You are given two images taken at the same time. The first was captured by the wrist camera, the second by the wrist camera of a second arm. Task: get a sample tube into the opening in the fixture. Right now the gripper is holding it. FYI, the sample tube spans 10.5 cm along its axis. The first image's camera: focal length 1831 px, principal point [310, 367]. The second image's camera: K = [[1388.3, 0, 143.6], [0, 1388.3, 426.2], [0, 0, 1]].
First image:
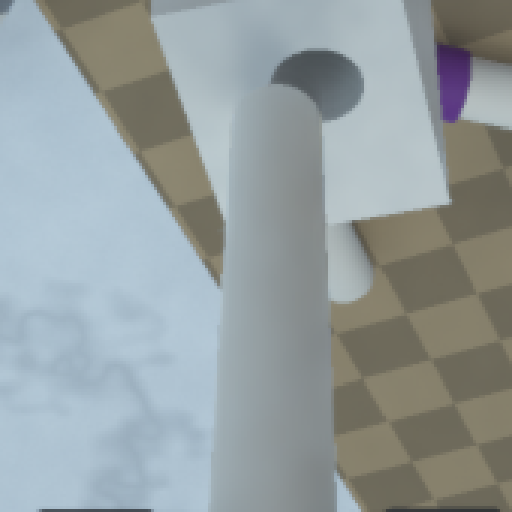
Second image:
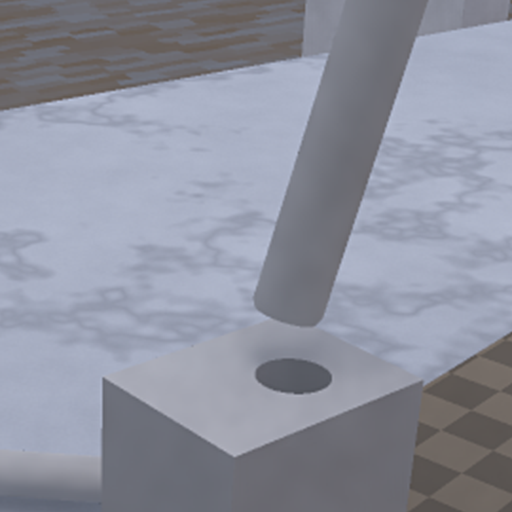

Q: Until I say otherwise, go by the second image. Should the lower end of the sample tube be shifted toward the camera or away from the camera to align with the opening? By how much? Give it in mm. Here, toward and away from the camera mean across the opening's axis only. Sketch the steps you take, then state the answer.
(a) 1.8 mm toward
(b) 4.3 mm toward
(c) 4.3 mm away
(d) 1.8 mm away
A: The second image: tip at [285, 314], opening at [293, 375]
The first image: tip at [276, 123], opening at [317, 86]
Let g be the gap along the axis, d the offset away from the second image's camera, and s the offset to the right in the second image
s ≈ -1.6 mm
In the second image it looks 8.0 mm out along the axis: 0.89 g + 0.45 d = 8.0
In the first image it looks -4.4 mm across the axis (right is positive): -0.82 d + 0.57 s = -4.4
Solving: g = 6.8 mm, d = 4.3 mm
So: b

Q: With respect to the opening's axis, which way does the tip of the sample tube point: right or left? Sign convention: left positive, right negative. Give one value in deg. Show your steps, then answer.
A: Tip at [285, 314]
30 mm back along its center line: [357, 90]
If it were straight, that would be at [302, 89]
The difference has a component of 55.2 px right
At about 8.2 px/mm, that's 55.2 / 8.2 = 6.7 mm
Its rear end leans asin(6.7 / 30) = 13° that way, so its tip points left
So: 13

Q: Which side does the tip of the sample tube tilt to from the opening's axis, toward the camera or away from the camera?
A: toward

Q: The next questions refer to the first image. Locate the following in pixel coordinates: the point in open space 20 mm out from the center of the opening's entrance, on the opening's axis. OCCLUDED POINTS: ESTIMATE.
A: [321, 215]

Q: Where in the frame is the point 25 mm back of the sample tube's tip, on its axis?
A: [275, 237]

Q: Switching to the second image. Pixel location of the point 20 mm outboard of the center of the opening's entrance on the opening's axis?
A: [305, 233]

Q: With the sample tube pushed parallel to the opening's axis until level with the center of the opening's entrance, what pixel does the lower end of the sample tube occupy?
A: [282, 361]

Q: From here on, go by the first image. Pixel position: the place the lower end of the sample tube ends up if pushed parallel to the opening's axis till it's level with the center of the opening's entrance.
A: [276, 80]
